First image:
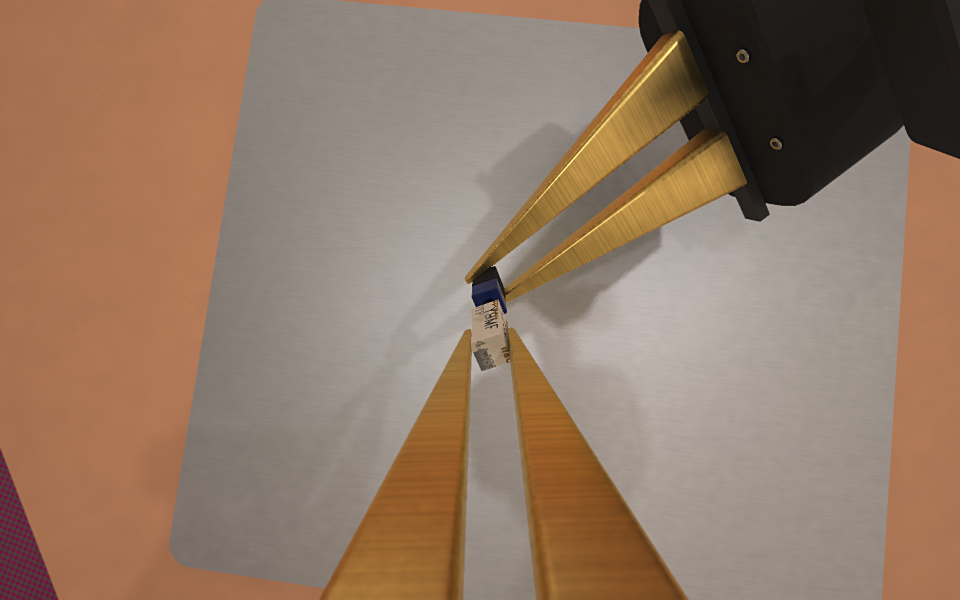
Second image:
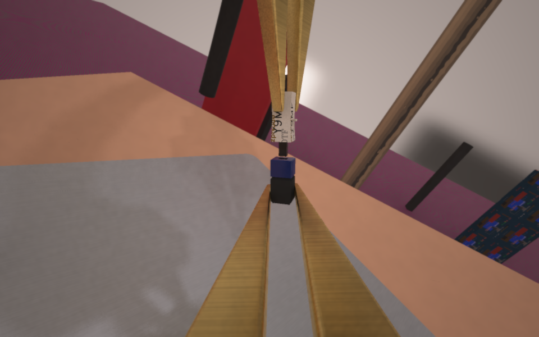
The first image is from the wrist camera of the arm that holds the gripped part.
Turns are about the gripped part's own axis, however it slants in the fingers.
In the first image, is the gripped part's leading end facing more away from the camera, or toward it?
Away
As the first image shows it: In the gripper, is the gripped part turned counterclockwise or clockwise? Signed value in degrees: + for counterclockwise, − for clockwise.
18.5
